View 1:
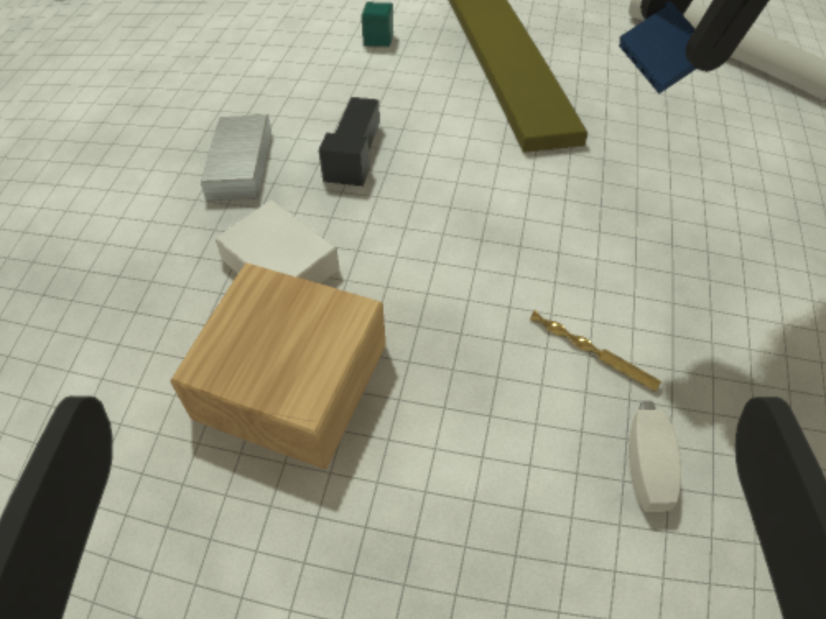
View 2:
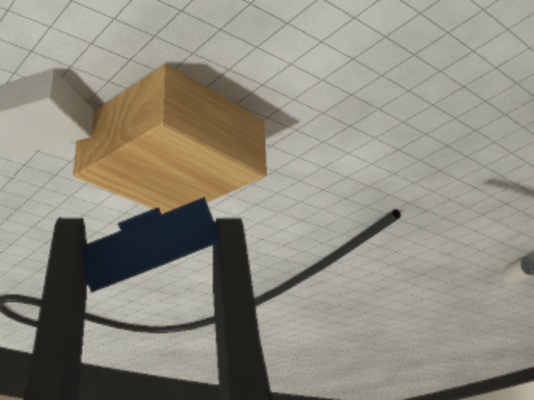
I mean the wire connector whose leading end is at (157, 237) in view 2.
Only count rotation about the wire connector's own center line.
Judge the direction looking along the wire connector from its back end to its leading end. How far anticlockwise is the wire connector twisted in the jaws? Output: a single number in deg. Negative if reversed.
22
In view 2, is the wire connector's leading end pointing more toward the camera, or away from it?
Away
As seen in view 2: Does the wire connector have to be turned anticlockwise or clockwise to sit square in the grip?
Clockwise
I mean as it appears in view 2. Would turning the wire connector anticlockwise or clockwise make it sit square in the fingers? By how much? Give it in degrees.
22° clockwise
